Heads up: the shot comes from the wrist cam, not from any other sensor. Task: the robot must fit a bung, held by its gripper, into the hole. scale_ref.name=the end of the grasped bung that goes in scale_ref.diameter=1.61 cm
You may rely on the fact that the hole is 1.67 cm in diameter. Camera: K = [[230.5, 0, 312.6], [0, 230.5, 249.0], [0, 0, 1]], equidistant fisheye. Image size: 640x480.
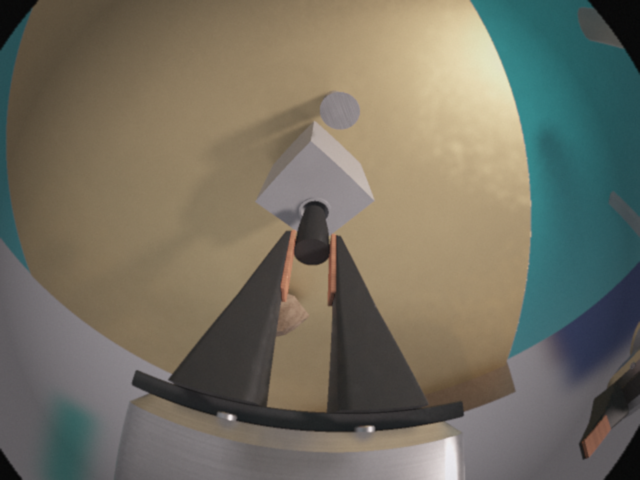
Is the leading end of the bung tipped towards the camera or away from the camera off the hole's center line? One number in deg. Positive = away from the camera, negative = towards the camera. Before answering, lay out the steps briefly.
Leading end at [313, 214]
30 mm back along its center line: [311, 250]
If it were straight, that would be at [311, 250]
The difference has a component of 0.0 px towards the camera
At about 1.57 px/mm, that's 0.0 / 1.57 = 0.0 mm
Its tail end leans asin(0.0 / 30) = 0° that way
So: 0

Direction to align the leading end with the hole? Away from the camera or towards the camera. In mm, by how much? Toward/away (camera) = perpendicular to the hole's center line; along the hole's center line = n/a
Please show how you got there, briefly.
Leading end at [313, 214], hole at [315, 212]
Gap along the axis ≈ 7.6 mm
Pushed straight in, it lands at [314, 207]
Its miss has a component of 5.0 px towards the camera
Scale that way ≈ 1.4 px/mm
Offset = 5.0 / 1.4 = 3.6 mm
So: 3.6 mm away

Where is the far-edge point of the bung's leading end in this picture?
[313, 223]

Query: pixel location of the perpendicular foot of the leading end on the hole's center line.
[314, 219]

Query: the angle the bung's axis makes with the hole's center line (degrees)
0
